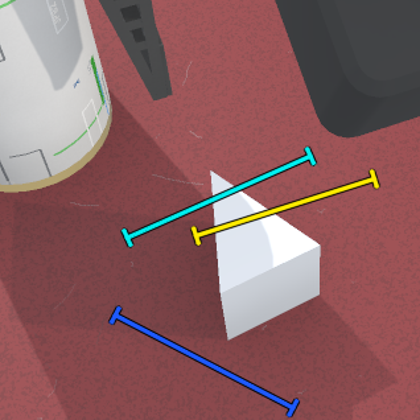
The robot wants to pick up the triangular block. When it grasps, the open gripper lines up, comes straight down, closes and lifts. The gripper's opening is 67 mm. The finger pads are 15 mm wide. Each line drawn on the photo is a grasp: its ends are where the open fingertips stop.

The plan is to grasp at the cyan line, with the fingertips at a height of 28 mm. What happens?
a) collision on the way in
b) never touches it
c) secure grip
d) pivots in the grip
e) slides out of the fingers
c
